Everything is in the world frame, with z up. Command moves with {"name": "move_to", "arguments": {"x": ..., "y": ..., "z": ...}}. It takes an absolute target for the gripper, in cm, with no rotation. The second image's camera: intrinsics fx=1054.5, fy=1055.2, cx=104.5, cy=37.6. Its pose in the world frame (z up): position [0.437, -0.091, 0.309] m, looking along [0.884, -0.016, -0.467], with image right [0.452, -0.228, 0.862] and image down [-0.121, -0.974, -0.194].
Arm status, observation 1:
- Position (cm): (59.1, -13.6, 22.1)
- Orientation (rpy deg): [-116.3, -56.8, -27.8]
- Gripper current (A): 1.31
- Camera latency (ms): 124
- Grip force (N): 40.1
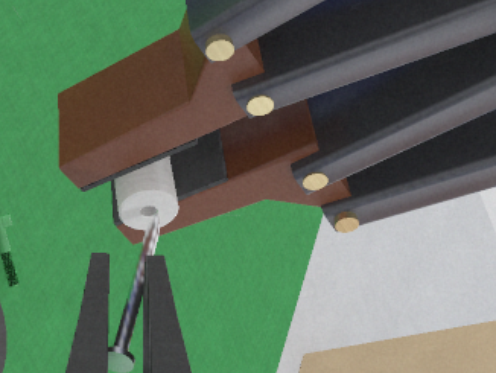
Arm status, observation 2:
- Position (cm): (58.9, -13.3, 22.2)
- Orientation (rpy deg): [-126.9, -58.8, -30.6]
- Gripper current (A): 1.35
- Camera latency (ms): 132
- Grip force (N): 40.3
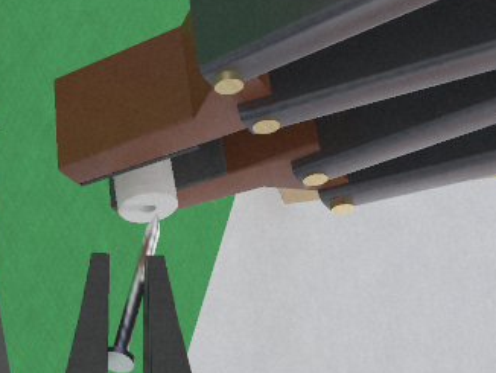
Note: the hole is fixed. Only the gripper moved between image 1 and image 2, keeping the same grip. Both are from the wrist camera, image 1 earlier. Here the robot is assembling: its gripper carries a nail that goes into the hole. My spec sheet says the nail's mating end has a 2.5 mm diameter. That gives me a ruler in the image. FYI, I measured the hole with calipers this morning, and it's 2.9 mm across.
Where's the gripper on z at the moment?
22.2
